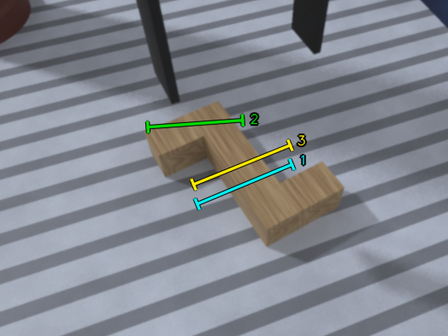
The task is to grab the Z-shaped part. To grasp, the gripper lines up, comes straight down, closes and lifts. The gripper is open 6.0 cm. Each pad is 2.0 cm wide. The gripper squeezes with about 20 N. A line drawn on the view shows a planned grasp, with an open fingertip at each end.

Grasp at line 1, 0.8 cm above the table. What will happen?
It's held firmly, and lifts cleanly.
